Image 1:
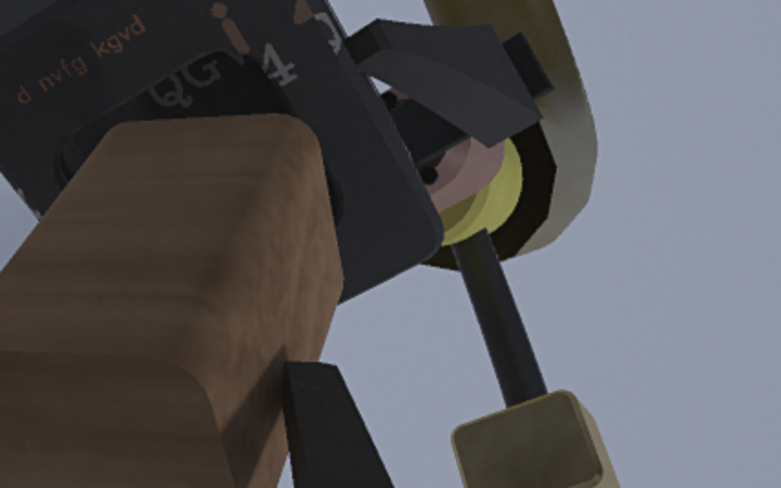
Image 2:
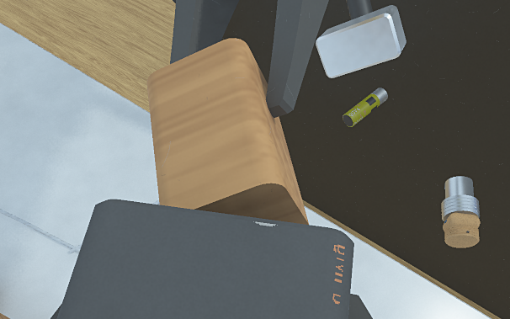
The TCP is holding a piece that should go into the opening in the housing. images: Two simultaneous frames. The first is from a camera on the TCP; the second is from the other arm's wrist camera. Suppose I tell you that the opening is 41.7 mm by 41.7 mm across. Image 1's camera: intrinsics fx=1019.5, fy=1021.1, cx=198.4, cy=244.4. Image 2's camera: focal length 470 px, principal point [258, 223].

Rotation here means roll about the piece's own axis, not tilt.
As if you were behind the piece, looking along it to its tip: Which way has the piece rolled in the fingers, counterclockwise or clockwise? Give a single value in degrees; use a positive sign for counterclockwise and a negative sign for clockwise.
18
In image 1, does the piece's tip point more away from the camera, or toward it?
Away
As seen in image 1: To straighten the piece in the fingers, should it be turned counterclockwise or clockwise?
Clockwise
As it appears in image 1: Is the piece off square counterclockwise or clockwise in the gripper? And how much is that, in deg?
Counterclockwise, 18°
